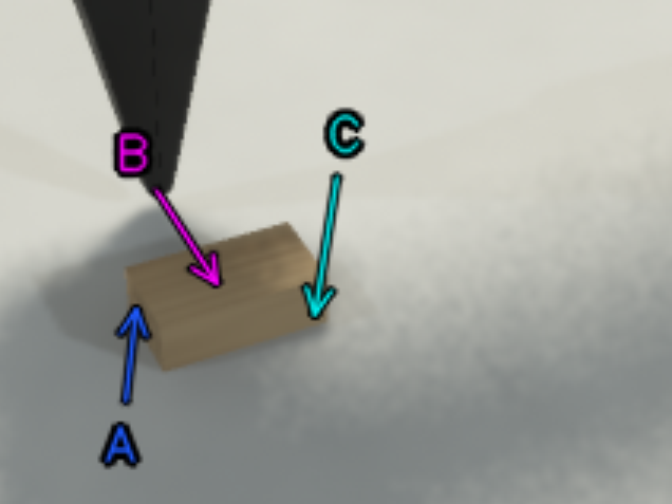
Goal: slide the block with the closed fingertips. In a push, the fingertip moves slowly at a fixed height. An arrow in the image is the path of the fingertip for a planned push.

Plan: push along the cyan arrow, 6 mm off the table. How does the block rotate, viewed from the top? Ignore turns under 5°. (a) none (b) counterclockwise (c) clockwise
c
